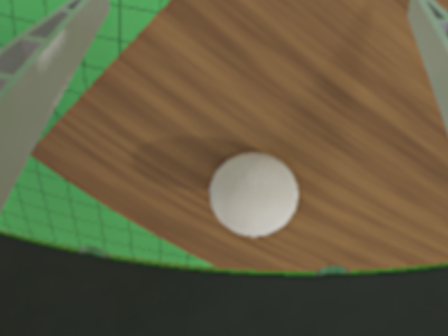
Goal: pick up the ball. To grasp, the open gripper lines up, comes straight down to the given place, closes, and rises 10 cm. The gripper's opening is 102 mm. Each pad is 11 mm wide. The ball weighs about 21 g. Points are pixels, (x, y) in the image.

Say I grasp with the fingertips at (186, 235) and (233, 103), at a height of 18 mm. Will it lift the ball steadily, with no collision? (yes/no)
no
